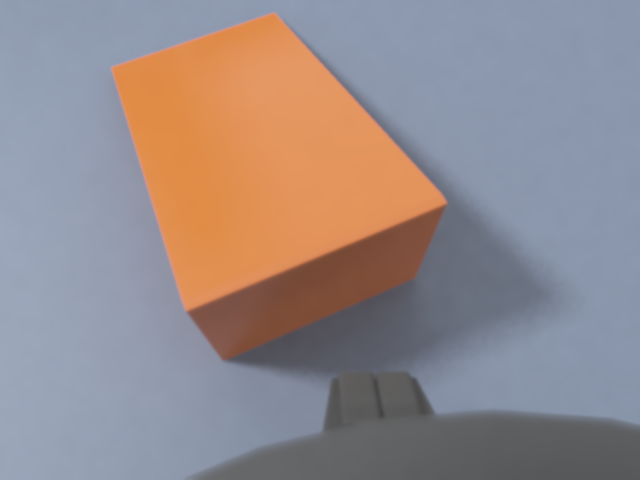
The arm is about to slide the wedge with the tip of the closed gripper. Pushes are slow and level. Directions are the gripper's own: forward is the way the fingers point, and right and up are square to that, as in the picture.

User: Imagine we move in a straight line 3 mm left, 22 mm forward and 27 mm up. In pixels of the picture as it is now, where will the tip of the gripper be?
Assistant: (354, 230)

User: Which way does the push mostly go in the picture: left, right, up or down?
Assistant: up

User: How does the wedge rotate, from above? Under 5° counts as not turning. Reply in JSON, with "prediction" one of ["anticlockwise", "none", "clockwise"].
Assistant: {"prediction": "anticlockwise"}

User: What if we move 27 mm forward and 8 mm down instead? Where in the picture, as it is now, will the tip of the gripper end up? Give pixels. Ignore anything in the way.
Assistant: (363, 371)
